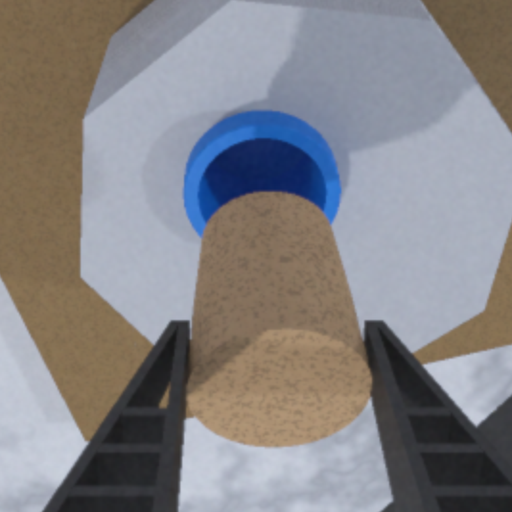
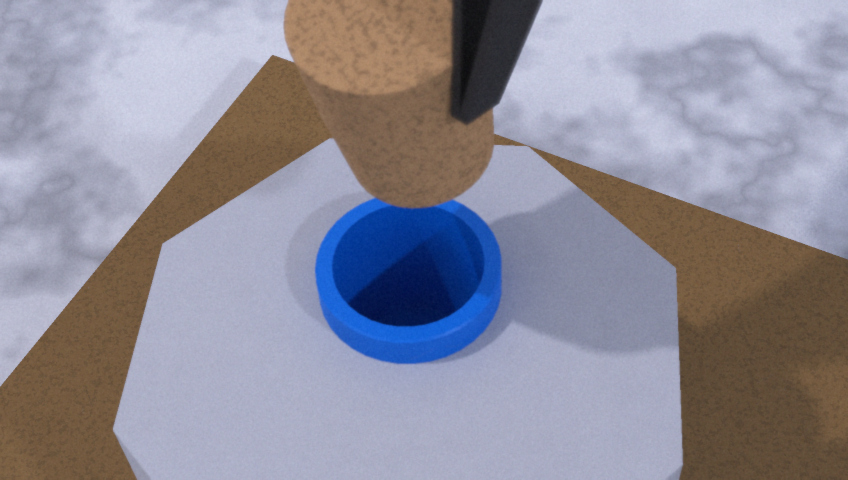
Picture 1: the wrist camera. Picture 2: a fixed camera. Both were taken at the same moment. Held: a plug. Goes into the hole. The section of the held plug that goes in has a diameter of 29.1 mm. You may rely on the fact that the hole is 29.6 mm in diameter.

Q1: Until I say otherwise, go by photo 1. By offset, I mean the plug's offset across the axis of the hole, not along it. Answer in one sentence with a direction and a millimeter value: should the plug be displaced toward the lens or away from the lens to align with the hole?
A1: It should be displaced 5.7 mm away from the lens.
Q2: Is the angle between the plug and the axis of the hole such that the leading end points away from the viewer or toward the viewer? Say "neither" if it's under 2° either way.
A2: Toward
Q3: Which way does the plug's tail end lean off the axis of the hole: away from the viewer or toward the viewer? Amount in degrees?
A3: Away, 10.4°
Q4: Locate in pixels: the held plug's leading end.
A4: (267, 243)
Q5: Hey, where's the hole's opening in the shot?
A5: (262, 196)
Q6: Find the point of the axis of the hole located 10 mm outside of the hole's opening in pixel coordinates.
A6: (263, 218)
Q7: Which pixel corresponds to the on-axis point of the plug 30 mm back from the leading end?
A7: (276, 359)
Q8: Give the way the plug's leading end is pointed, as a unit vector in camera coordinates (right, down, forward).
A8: [-0.03, -0.66, 0.75]
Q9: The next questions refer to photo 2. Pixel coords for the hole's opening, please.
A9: (408, 262)
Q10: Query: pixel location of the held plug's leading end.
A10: (421, 144)
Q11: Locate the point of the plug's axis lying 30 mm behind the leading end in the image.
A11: (390, 40)
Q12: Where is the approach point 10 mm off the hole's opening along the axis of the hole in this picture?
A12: (405, 231)
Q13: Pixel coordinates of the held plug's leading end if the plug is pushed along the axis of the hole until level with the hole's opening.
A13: (428, 245)
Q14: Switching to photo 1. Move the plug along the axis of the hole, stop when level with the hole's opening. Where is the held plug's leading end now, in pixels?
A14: (262, 174)
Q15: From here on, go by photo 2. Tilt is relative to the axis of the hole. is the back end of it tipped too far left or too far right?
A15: left
